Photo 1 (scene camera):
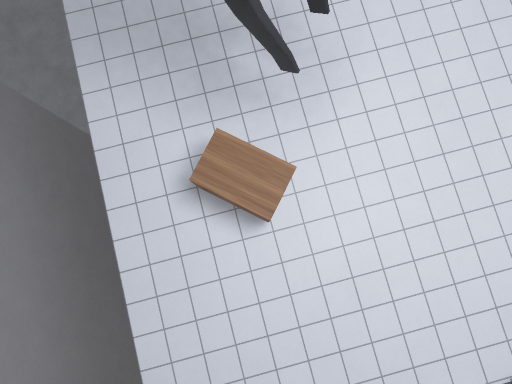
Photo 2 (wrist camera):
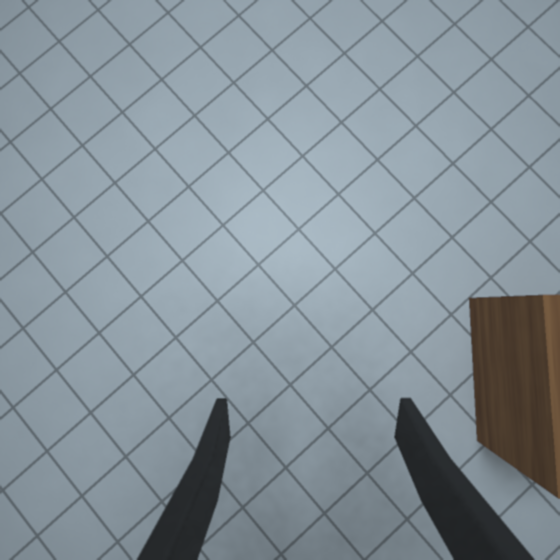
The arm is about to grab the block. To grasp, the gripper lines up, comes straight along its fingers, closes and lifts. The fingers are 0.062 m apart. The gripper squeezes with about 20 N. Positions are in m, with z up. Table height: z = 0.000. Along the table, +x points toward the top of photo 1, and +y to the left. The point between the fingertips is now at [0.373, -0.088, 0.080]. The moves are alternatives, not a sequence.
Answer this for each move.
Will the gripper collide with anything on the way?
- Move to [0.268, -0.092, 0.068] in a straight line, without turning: No.
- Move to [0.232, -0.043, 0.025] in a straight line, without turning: Yes.
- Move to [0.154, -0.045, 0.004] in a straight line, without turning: Yes.
